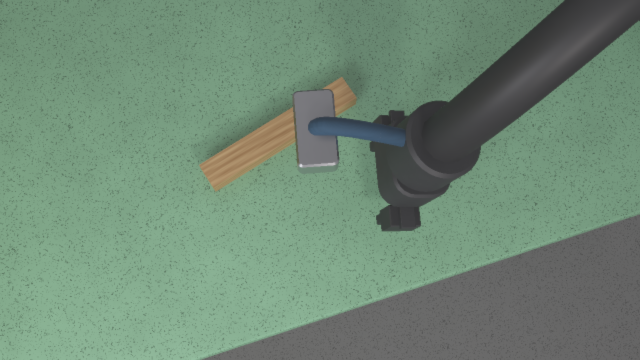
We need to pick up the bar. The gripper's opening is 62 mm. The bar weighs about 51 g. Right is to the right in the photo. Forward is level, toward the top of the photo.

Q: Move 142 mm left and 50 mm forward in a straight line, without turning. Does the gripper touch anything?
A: No
